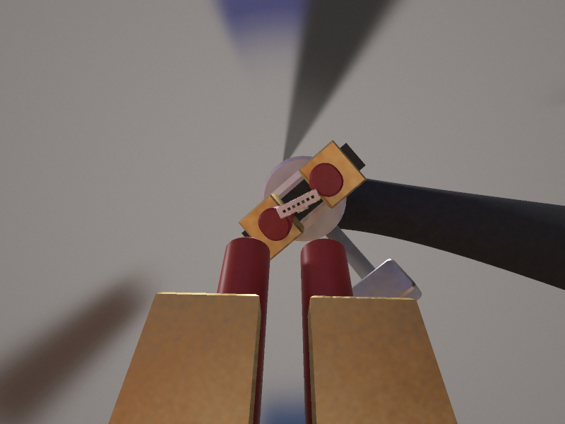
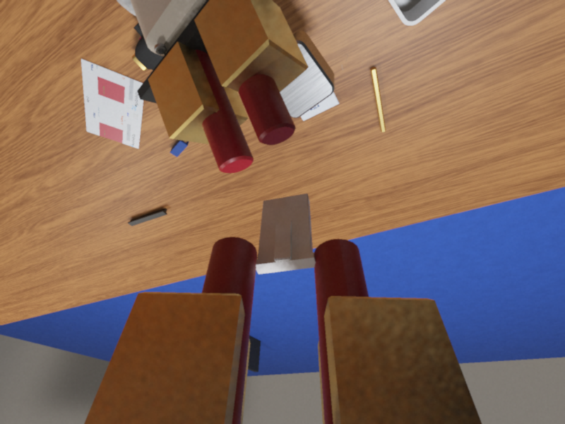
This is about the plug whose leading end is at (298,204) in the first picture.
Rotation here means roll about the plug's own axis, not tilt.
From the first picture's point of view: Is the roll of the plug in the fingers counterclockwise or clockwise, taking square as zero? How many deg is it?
13.9 deg clockwise

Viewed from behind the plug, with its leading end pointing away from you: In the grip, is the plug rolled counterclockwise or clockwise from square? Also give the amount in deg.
13.9 deg counterclockwise

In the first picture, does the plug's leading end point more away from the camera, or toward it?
toward

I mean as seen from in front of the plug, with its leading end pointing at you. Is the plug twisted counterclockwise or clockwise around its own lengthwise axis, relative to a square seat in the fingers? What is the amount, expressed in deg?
13.9 deg clockwise

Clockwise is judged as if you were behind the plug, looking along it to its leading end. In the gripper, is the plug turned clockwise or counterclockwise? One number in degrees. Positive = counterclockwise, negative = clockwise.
13.9
